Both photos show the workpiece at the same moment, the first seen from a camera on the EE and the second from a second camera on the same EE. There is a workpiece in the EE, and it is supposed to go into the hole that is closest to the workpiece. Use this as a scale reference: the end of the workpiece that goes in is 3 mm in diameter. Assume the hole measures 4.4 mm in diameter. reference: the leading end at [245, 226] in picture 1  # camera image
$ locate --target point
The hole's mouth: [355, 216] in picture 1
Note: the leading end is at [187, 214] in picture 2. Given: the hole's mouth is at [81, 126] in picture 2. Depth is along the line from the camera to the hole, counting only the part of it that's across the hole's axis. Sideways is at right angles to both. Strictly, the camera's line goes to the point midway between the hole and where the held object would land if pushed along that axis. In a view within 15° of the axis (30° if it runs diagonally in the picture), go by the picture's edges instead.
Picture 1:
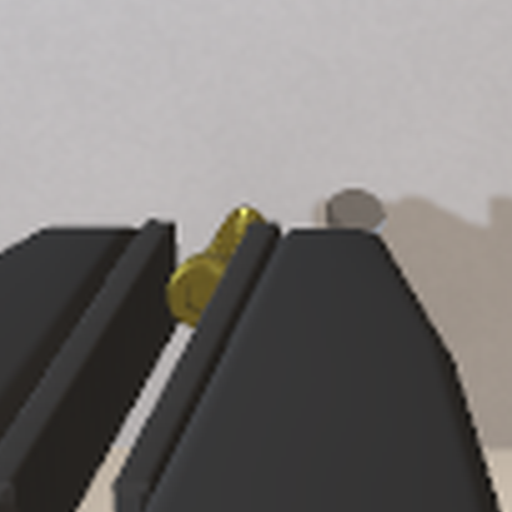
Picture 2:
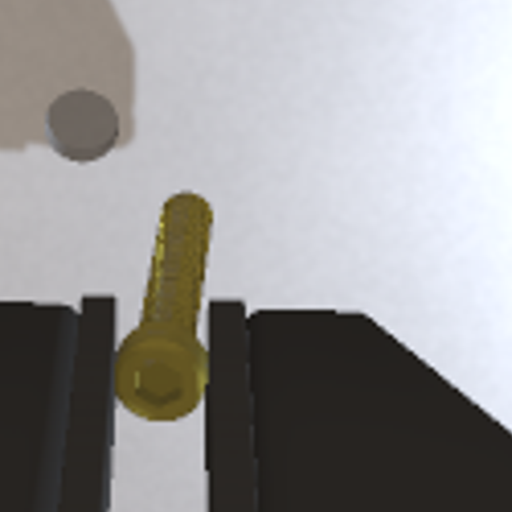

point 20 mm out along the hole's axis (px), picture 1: [308, 332]
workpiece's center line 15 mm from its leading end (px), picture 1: [213, 282]
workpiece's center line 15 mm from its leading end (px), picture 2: [164, 349]
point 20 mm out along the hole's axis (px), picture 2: [67, 236]
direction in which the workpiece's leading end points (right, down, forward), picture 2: [0.13, -0.40, 0.91]
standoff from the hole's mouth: 8.3 mm
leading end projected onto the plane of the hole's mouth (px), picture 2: [187, 170]
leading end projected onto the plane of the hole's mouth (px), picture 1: [268, 183]
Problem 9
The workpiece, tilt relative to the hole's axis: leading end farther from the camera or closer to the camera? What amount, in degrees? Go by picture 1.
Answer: farther, 9.8°
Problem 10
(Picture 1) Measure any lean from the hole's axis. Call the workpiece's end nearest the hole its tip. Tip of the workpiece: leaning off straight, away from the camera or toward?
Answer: Away
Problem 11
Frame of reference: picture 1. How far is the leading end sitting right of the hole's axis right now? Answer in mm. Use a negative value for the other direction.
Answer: -6.7
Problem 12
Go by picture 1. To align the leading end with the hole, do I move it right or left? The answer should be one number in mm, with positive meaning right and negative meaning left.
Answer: 6.7
